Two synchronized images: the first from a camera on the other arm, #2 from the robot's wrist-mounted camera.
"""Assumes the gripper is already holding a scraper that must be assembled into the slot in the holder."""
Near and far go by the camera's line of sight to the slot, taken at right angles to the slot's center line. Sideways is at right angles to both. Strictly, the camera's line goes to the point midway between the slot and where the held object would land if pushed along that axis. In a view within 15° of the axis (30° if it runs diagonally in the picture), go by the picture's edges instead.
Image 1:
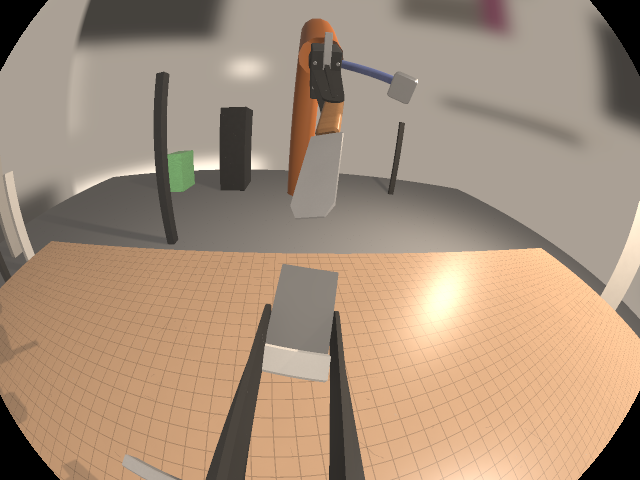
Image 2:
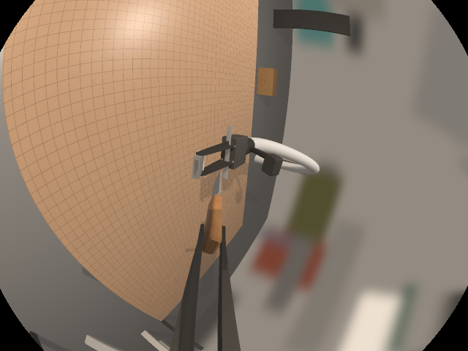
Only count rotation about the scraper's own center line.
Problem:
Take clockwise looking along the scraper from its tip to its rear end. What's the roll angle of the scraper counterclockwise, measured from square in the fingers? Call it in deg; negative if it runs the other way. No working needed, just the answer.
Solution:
19

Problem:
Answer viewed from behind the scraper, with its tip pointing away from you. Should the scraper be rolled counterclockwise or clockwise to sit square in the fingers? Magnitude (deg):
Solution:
Counterclockwise, 19°

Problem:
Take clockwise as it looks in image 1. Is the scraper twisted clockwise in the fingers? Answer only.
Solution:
No

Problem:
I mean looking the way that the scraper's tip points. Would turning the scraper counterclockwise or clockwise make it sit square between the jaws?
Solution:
Counterclockwise
